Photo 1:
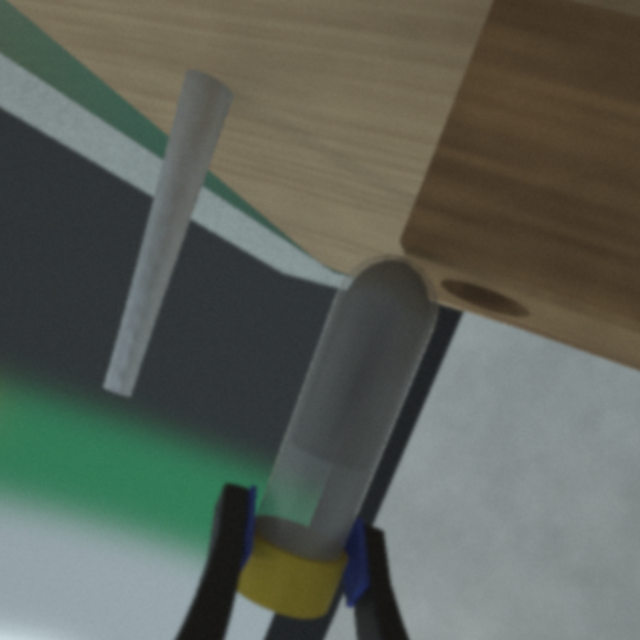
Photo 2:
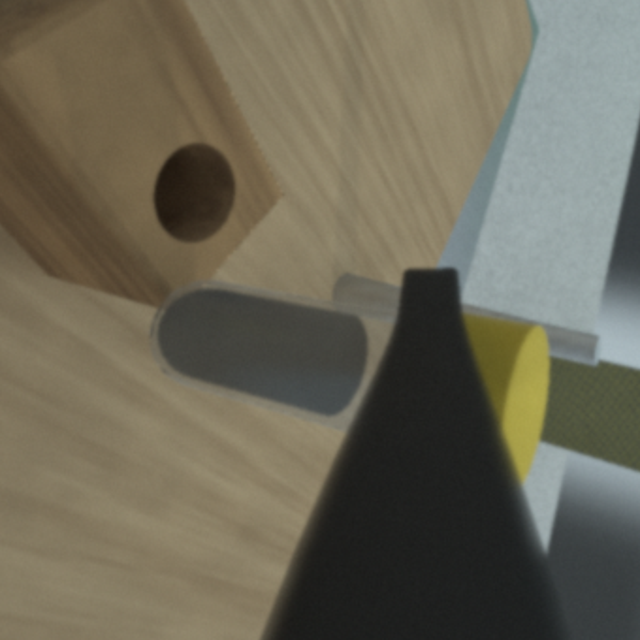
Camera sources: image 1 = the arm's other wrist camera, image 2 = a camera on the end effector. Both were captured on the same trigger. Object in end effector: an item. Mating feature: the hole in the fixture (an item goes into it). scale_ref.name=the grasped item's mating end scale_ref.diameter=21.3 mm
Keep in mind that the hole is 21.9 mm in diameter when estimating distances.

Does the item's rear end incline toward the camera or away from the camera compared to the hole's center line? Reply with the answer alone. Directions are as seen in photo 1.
away
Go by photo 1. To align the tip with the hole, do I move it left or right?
right
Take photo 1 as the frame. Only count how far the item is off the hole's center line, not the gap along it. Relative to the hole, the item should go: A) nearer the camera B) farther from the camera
B
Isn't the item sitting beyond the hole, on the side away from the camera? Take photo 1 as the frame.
No
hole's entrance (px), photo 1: (484, 298)
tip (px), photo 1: (404, 259)
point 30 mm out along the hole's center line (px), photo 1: (431, 421)
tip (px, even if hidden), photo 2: (169, 324)
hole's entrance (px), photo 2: (197, 193)
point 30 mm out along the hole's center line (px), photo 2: (306, 210)
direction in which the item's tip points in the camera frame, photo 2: [-0.90, -0.09, 0.42]
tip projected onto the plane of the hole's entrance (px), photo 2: (162, 321)
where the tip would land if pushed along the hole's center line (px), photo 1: (409, 247)
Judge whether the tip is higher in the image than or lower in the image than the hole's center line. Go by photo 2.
lower
